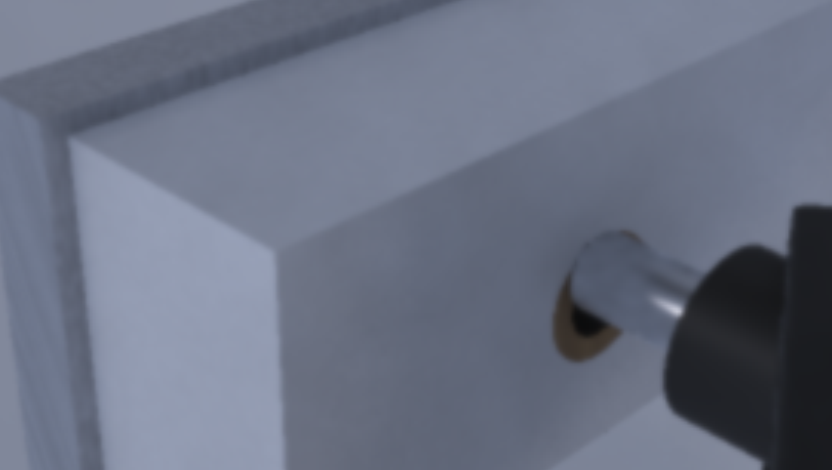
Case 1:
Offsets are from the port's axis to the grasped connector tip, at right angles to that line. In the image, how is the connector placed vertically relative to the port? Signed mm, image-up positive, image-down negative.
+1.5 mm

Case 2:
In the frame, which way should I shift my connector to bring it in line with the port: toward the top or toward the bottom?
bottom

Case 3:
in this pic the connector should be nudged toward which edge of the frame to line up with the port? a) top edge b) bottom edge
b

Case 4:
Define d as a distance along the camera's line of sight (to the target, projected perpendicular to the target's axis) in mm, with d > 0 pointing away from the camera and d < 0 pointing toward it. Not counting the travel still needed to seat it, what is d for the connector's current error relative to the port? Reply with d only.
-3.1
